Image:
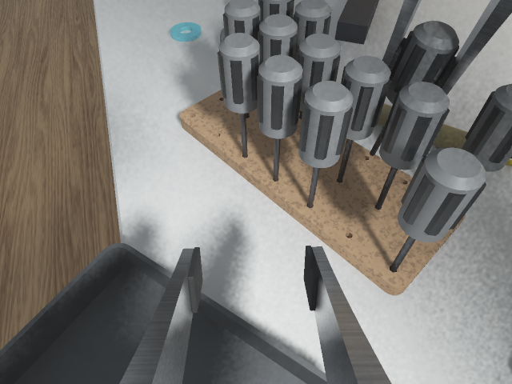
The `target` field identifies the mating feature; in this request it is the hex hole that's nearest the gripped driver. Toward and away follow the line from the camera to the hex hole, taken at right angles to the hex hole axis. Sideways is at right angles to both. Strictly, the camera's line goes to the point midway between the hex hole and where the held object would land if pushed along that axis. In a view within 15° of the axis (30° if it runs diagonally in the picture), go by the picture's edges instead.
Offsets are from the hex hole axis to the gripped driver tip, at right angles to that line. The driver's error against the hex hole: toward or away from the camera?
Toward
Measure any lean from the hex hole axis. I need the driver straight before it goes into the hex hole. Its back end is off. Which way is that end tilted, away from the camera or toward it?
Toward the camera.
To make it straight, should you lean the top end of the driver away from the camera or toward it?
away
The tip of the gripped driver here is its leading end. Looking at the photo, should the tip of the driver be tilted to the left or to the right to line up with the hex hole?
To the right.
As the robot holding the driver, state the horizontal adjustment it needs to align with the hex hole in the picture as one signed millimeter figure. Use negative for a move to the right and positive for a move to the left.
+3 mm
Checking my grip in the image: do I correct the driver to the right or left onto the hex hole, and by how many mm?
Left, 3 mm
